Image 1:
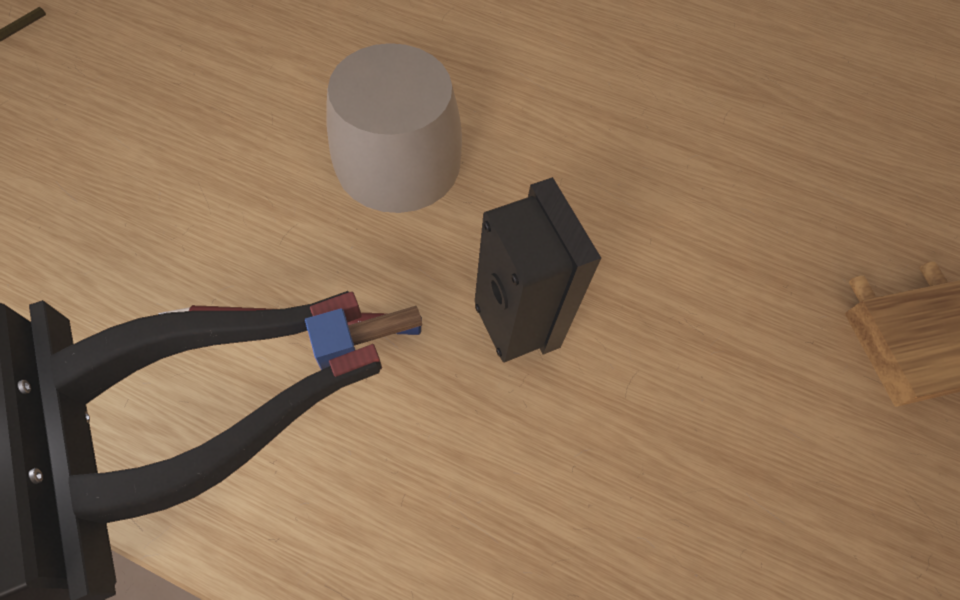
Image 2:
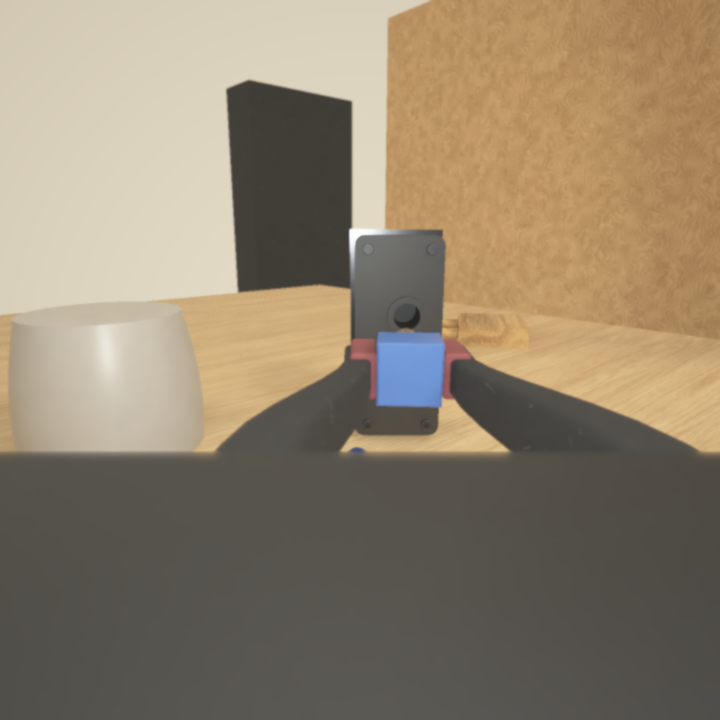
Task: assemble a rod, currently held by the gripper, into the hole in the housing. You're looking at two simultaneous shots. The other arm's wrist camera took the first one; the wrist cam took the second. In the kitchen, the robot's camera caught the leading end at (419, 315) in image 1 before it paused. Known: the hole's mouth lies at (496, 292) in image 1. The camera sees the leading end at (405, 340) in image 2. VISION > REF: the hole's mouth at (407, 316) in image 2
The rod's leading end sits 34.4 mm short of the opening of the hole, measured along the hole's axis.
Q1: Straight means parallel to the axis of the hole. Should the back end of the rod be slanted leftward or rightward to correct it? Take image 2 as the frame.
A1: It should be slanted rightward.

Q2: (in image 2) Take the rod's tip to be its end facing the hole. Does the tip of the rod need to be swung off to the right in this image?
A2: No.

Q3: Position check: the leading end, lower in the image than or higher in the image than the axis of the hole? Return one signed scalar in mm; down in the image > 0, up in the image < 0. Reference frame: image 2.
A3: 2.7

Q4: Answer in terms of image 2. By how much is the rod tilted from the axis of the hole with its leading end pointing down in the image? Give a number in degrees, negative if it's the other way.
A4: 0

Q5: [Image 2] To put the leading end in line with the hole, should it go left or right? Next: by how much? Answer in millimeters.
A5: Right, 3.7 mm

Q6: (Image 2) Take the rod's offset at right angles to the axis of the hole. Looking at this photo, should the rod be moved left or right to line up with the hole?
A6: It should be moved right.
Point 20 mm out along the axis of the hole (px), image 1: (453, 308)
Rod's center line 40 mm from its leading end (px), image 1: (326, 343)
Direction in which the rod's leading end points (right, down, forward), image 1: [0.94, -0.28, 0.20]
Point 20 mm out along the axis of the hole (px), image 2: (412, 325)
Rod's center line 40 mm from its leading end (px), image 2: (409, 370)
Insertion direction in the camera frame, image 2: [0.00, -0.25, 0.97]
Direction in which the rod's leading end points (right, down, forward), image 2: [0.07, -0.24, 0.97]
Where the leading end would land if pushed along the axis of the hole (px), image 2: (398, 323)
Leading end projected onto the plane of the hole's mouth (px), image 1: (492, 288)
